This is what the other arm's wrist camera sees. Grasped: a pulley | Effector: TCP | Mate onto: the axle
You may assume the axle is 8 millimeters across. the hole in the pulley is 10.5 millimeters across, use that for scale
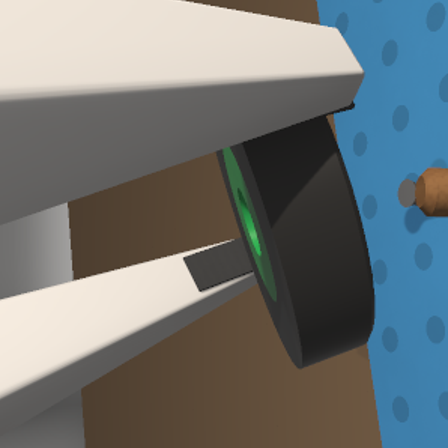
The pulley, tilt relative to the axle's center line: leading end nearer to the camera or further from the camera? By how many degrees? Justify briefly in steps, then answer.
If it were straight, the pulley would be seen about 80° from end-on
It's seen about 78° from end-on
Its back end leans 80 - 78 = 2° nearer to the camera, so its leading end points further from the camera
Answer: further, 2°
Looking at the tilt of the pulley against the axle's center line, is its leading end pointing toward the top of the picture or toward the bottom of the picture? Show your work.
Leading end at (317, 203)
10 mm back along its center line: (252, 221)
If it were straight, that would be at (248, 200)
The difference has a component of 20.5 px toward the bottom of the picture
At about 6.89 px/mm, that's 20.5 / 6.89 = 3.0 mm
Its back end leans asin(3.0 / 10) = 17° that way, so its leading end points toward the top of the picture
Answer: up
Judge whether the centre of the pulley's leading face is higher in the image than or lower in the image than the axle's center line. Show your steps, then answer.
Leading end at (317, 203), axle at (420, 191)
Gap along the axis ≈ 16.6 mm
Pushed straight on, it lands at (421, 206)
Its miss has a component of 14.6 px toward the bottom of the picture
Scale that way ≈ 6.23 px/mm
Offset = 14.6 / 6.23 = 2.3 mm
Answer: lower
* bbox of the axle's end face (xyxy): [415, 175, 425, 207]
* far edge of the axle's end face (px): (415, 191)
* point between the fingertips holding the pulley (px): (302, 180)
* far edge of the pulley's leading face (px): (291, 202)
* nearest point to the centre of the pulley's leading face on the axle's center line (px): (317, 187)
